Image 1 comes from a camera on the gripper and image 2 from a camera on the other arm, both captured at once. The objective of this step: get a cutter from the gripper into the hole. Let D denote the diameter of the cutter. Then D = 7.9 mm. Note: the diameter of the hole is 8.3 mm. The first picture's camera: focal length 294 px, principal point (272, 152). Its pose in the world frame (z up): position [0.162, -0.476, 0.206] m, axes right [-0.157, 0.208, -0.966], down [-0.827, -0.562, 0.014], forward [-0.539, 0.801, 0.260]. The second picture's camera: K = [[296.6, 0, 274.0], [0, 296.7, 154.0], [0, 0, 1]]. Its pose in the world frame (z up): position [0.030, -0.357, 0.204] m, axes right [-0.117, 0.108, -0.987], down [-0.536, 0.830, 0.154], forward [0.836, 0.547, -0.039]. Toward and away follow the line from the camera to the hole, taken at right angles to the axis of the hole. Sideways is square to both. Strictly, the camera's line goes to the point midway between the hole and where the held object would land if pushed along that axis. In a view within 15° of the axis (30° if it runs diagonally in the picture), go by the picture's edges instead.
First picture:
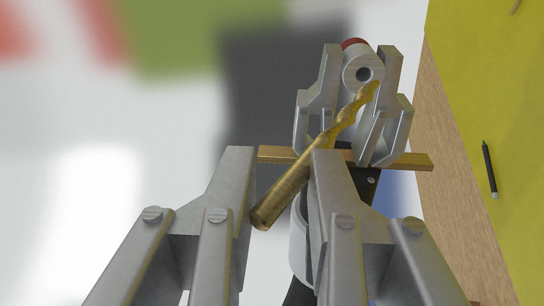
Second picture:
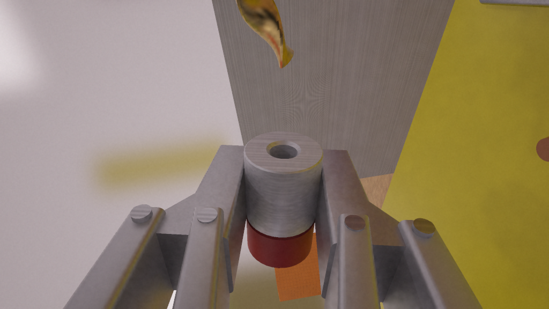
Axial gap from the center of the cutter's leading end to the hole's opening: 25 mm
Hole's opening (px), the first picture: (363, 75)
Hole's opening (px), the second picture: (283, 149)
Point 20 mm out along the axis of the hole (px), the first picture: (370, 88)
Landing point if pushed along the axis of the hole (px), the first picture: (364, 69)
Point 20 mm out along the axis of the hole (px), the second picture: (286, 81)
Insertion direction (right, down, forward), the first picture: [0.08, -0.56, 0.83]
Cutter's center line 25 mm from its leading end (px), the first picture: (351, 112)
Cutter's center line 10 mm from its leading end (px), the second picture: (266, 23)
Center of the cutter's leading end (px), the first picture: (373, 85)
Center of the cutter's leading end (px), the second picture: (286, 59)
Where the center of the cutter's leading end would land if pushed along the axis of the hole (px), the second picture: (283, 143)
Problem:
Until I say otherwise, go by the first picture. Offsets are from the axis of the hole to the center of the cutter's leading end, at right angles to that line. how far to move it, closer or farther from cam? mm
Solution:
farther, 3 mm
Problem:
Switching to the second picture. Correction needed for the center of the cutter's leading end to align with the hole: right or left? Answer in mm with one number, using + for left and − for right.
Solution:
0
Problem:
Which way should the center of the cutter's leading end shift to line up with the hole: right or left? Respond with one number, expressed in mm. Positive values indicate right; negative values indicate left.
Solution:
0
